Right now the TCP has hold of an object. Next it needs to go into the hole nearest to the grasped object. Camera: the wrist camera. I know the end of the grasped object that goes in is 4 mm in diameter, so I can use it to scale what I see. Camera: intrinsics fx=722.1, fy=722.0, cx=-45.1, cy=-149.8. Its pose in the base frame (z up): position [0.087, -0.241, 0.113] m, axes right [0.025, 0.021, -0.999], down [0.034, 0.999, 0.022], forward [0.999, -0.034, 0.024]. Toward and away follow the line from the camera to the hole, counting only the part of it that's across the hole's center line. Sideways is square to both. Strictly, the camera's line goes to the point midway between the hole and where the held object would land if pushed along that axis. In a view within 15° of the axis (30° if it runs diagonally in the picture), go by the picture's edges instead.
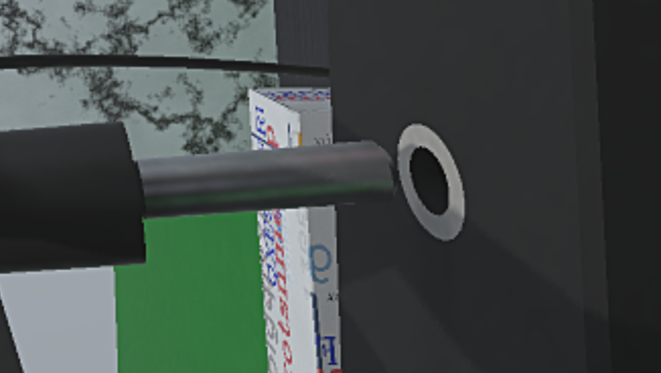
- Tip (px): (387, 170)
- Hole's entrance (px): (429, 180)
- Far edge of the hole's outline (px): (412, 180)
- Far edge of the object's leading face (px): (379, 170)
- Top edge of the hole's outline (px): (420, 146)
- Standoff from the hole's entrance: 3 mm
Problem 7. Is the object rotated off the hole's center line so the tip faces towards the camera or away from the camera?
Towards
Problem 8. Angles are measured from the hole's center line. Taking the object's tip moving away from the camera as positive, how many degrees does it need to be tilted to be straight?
5°
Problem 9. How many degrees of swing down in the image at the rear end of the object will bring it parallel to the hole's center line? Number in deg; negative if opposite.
-4
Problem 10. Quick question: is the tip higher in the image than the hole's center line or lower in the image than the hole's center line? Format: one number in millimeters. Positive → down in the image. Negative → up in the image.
-1
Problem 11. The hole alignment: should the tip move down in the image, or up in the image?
Down
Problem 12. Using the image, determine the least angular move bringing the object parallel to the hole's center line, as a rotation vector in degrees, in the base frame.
[5, -4, 0]
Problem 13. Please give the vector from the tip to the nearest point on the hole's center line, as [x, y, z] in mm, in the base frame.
[0.1, 0.8, 0.0]
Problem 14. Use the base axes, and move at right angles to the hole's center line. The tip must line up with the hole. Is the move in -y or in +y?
+y
